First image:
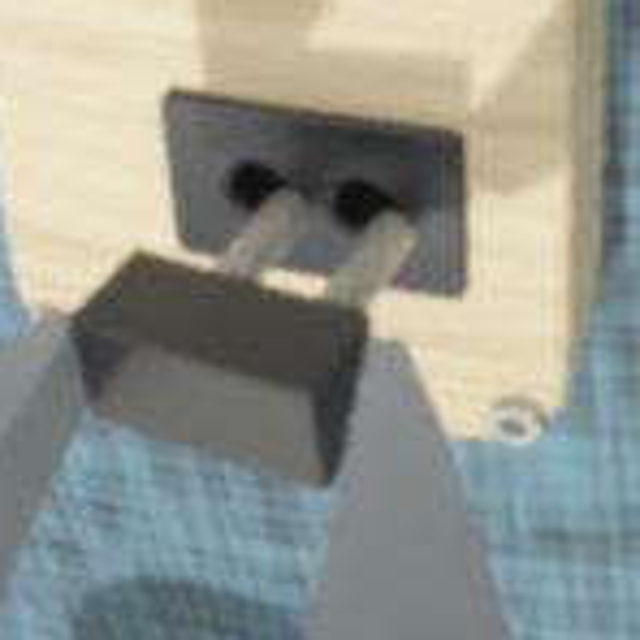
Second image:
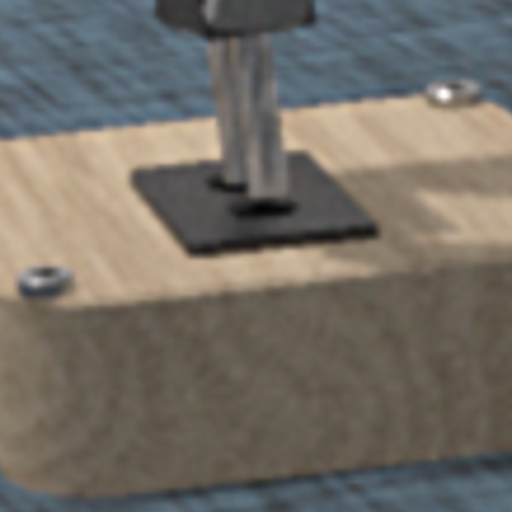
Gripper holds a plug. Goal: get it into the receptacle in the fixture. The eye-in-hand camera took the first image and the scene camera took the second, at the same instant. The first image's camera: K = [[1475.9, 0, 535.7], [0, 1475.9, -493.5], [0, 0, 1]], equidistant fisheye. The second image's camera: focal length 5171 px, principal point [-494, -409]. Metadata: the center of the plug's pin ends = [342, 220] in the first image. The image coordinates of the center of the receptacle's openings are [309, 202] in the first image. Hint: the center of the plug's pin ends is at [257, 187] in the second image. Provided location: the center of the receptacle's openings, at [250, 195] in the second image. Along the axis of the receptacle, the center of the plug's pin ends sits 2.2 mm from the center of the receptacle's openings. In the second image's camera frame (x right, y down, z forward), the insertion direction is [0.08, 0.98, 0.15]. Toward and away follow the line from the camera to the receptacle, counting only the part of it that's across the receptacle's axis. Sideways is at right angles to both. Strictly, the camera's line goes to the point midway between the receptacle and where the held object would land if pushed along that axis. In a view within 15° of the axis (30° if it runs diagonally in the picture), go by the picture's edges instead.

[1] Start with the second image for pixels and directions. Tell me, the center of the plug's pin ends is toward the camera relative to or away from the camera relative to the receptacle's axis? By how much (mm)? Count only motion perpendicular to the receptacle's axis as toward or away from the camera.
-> toward, 4.4 mm

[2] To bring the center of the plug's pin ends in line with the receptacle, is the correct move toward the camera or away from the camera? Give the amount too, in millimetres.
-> away, 4.4 mm

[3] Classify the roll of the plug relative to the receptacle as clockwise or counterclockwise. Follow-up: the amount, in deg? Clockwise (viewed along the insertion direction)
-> counterclockwise, 1 degree

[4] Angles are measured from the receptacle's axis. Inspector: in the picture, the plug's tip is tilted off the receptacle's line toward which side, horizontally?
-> Right

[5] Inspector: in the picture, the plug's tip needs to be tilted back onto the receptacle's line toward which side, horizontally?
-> Left

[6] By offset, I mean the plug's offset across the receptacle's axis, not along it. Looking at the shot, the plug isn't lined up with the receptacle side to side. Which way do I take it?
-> Left

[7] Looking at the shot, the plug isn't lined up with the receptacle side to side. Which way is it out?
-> Right

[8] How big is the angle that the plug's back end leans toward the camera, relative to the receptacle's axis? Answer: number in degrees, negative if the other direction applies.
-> -7

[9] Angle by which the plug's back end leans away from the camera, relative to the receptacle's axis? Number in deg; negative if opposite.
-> 7
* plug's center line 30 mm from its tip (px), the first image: [203, 394]
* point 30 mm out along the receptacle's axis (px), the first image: [203, 370]
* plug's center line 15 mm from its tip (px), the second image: [240, 59]
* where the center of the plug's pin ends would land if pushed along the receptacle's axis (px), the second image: [258, 205]
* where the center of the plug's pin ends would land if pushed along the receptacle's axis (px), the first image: [349, 209]
